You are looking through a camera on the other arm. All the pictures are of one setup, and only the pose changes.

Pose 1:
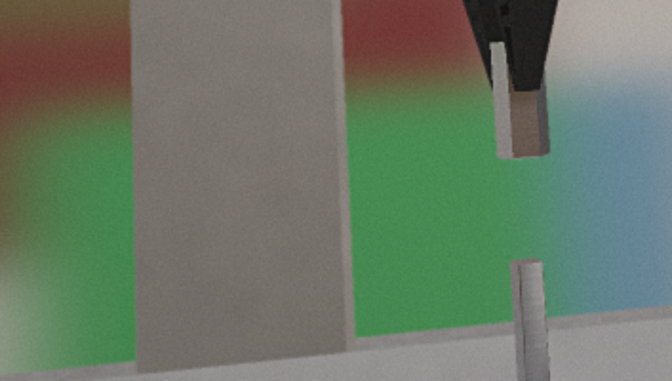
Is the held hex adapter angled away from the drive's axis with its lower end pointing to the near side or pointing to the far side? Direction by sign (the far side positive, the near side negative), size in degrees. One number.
0
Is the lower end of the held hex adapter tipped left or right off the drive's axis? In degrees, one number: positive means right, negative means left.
0
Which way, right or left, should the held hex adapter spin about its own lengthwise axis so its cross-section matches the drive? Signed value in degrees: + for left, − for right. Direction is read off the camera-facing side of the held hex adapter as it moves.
-14
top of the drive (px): x=526, y=261
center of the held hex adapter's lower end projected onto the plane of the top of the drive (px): x=530, y=257

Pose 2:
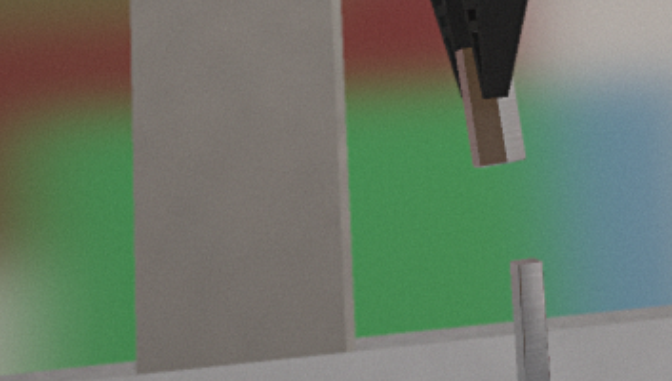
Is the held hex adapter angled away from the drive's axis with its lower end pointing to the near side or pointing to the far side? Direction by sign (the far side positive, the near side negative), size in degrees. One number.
-3
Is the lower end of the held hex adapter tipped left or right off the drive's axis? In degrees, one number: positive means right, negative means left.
6
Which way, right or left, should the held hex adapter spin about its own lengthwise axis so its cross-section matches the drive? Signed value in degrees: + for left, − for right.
28
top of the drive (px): x=526, y=261
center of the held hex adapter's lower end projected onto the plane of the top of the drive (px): x=505, y=264

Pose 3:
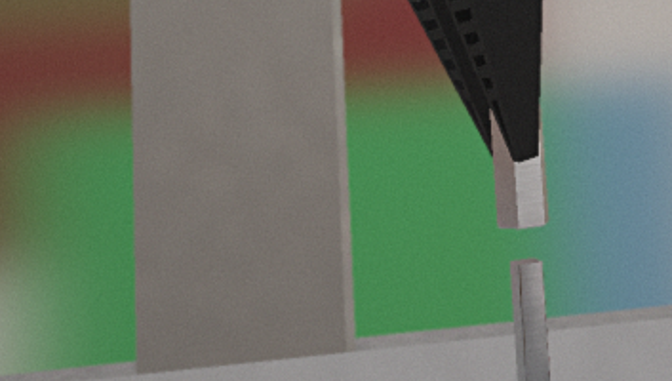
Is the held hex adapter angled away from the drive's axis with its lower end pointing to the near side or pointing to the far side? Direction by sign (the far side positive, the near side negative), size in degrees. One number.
0
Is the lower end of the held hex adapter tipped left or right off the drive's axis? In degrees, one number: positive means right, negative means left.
0
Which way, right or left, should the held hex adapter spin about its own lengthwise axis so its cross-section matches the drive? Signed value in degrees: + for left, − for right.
0
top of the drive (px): x=526, y=261
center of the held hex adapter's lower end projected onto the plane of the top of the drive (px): x=526, y=261

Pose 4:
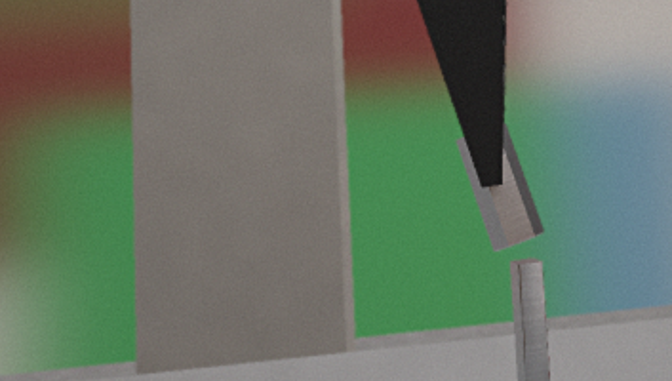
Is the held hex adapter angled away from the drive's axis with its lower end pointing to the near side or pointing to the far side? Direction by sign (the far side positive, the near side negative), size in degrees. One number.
-7
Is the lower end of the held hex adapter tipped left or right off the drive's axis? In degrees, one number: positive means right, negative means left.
16
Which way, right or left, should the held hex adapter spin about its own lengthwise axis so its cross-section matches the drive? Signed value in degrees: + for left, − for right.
-12
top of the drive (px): x=526, y=261
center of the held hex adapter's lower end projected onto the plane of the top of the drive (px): x=520, y=258

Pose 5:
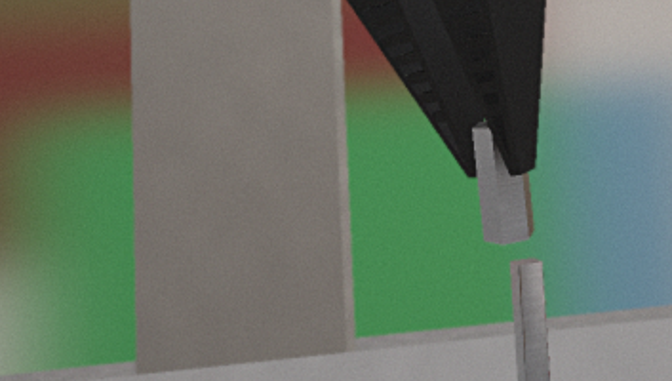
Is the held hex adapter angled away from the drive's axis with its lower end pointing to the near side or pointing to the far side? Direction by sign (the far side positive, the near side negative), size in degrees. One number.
8
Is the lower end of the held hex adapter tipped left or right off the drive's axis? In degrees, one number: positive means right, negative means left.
2
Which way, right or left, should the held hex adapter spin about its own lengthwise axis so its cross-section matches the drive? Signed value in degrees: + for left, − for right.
-4
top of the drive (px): x=526, y=261
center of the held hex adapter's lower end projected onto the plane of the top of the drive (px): x=510, y=255

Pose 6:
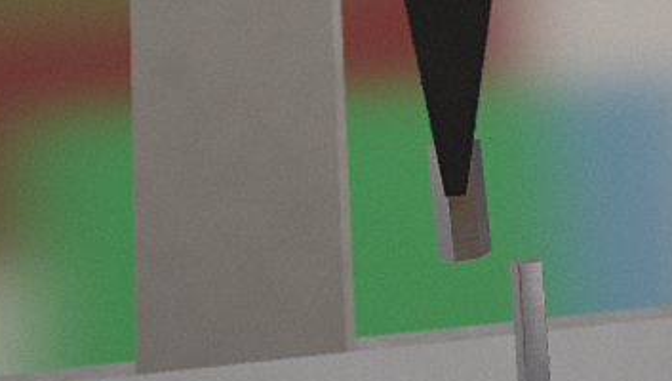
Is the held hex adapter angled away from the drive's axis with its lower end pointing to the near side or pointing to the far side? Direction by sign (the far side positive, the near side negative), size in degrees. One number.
3
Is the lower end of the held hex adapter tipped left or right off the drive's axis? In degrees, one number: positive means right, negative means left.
3
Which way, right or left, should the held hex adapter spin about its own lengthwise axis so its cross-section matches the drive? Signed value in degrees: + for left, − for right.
-11
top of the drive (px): x=526, y=261
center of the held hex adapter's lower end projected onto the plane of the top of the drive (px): x=465, y=259

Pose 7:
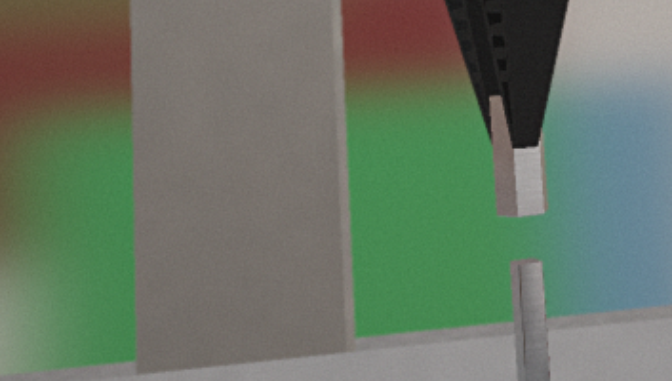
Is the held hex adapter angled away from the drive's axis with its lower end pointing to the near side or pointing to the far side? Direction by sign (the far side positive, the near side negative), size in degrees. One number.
0
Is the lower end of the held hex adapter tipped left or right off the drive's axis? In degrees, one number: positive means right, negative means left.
0
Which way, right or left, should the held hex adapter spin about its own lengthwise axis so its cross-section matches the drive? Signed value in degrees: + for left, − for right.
0
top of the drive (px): x=526, y=261
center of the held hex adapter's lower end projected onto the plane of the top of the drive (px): x=526, y=261

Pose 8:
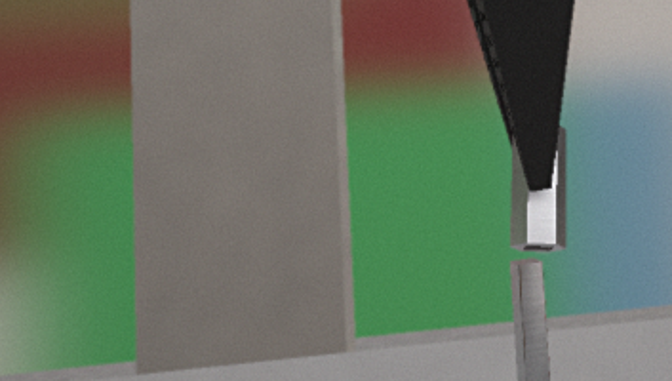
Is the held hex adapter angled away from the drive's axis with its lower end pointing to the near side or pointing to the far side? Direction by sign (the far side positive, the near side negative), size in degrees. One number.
-19
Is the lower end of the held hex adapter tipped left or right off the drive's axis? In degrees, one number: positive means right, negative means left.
-5
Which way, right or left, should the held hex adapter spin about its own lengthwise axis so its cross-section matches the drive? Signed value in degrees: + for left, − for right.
-13
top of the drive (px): x=526, y=261
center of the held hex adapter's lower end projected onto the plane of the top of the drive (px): x=539, y=267
